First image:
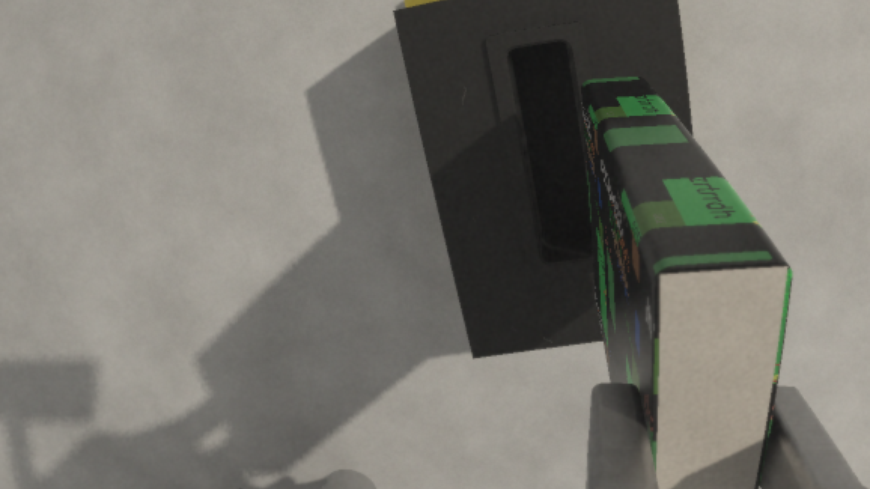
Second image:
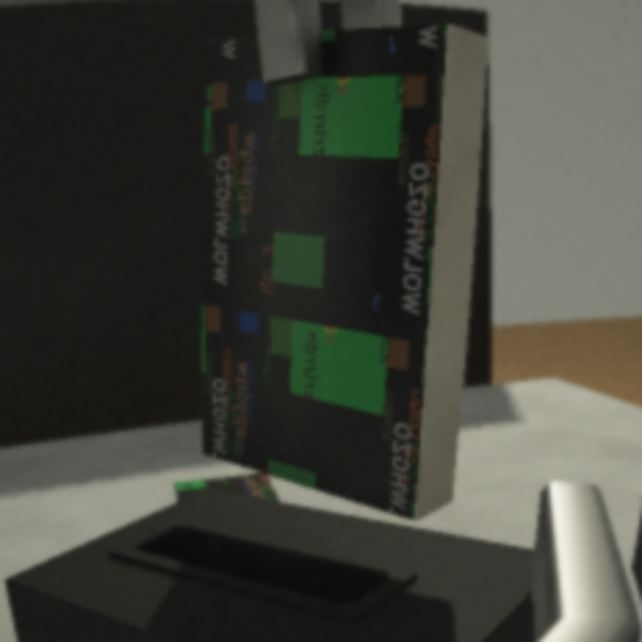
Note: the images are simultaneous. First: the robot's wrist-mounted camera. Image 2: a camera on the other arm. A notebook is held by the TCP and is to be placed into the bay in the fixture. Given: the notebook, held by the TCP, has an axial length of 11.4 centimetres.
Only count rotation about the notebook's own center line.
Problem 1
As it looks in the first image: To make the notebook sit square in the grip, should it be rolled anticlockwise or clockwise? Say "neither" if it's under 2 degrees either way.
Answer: clockwise
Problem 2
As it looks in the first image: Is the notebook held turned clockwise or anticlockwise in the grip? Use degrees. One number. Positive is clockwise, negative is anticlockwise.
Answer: -6.0
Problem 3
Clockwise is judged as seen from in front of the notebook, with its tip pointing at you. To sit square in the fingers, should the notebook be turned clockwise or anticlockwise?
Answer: anticlockwise
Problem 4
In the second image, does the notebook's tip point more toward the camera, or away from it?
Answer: away
